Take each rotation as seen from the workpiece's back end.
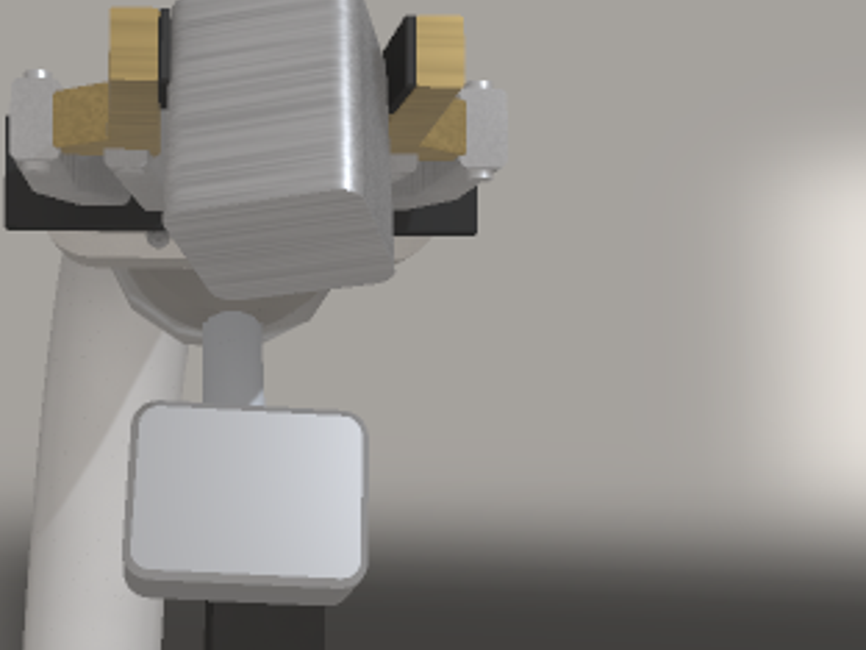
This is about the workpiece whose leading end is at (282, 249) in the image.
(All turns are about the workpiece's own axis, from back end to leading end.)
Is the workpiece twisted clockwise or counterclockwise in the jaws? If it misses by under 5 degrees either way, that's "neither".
clockwise
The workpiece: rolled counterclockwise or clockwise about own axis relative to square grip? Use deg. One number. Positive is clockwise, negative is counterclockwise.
19
